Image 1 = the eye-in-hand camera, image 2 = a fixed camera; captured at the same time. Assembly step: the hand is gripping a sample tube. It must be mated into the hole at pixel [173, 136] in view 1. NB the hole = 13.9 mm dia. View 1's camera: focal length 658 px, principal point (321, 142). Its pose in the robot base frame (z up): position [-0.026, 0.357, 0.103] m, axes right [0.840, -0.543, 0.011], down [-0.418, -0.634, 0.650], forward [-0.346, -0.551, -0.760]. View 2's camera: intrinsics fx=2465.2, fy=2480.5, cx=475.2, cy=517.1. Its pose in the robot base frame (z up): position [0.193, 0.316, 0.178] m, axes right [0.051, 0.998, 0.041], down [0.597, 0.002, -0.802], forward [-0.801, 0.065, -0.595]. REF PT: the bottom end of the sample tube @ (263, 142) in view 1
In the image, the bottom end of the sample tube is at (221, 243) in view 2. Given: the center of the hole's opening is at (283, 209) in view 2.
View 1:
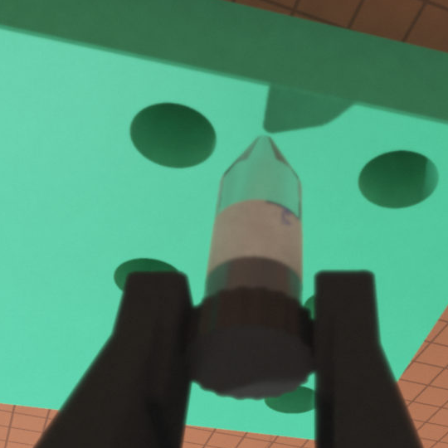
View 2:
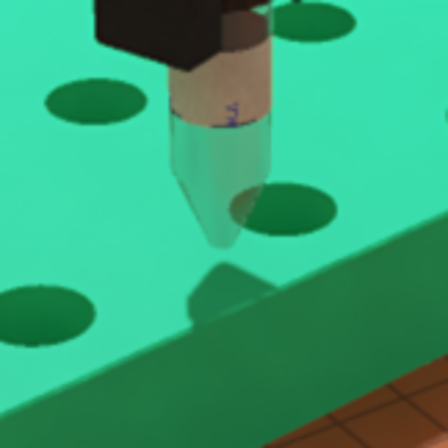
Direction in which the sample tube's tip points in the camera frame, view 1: [-0.02, -0.63, 0.78]

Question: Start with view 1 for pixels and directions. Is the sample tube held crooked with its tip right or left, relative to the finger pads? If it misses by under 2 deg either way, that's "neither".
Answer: neither

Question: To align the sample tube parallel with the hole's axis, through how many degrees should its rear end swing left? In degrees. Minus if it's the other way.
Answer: 0
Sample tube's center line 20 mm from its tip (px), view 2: (220, 96)
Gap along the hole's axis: 2.5 mm
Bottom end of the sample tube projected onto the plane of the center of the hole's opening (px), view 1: (264, 132)

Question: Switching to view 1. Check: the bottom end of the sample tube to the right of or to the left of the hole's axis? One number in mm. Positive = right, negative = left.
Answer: 14.2
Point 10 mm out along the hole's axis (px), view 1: (162, 179)
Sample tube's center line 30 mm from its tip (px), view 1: (253, 296)

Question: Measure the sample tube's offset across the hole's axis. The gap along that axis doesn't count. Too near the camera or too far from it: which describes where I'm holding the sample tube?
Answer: Too near the camera.

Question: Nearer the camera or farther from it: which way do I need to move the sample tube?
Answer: Farther from it.
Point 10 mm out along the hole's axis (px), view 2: (282, 138)
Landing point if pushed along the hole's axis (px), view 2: (222, 260)

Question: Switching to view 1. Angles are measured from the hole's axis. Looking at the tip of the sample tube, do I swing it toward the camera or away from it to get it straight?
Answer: Toward

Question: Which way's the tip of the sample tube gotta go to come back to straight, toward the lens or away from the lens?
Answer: Toward
